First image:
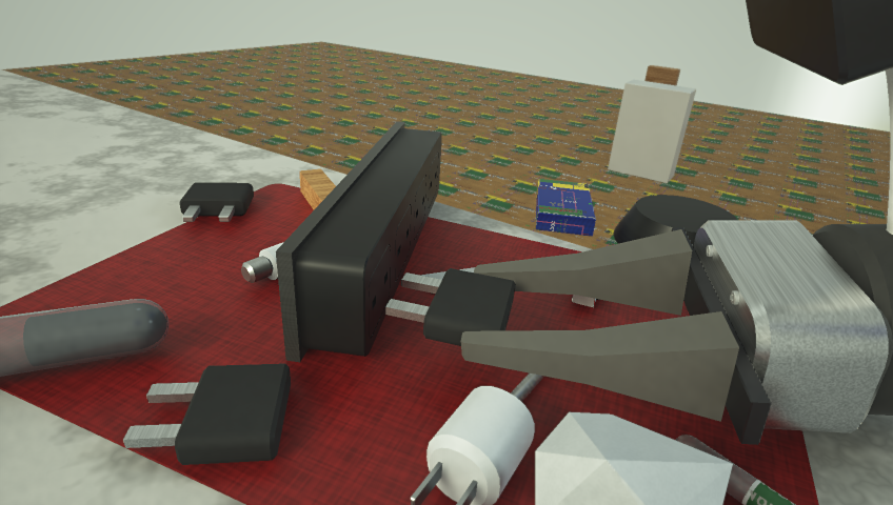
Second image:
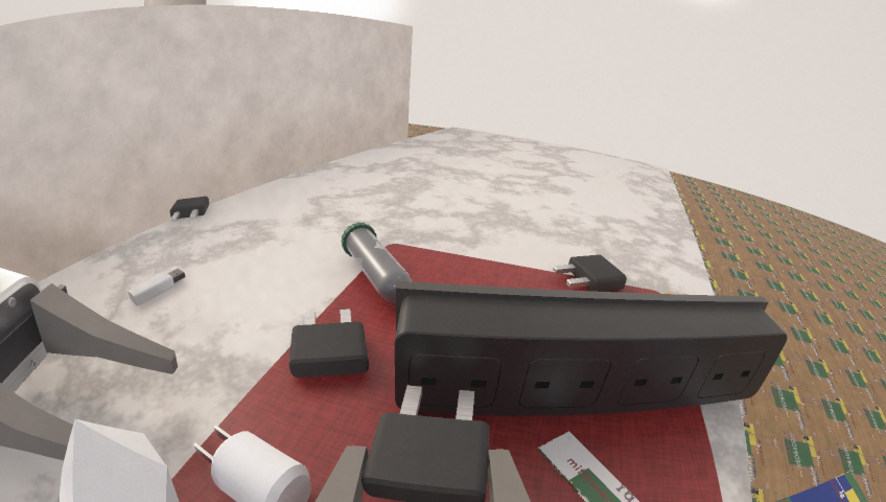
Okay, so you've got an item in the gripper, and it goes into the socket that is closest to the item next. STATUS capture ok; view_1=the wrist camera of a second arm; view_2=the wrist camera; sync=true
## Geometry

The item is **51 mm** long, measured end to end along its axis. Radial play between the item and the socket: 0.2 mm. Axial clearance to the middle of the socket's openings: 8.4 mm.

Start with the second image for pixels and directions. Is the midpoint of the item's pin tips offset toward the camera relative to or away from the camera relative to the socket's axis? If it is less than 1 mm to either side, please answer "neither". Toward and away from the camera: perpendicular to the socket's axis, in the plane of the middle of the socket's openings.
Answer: toward
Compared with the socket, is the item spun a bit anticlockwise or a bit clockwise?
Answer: anticlockwise
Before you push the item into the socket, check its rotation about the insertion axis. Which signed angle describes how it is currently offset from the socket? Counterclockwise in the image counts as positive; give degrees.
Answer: +3°
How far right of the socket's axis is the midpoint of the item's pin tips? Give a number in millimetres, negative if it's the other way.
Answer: -5
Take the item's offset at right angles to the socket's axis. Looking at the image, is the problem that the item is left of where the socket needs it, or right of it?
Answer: It's left of it.
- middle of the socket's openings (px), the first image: (380,289)
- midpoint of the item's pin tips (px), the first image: (395,292)
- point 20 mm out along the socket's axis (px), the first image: (422,294)
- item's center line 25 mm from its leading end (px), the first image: (449,303)
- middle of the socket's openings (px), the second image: (453,382)
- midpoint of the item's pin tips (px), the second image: (440,390)
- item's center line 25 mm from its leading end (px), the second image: (432,437)
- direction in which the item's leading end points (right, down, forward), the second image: [0.13, -0.46, 0.88]
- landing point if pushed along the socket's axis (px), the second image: (441,377)
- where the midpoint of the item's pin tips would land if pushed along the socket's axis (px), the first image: (377,290)
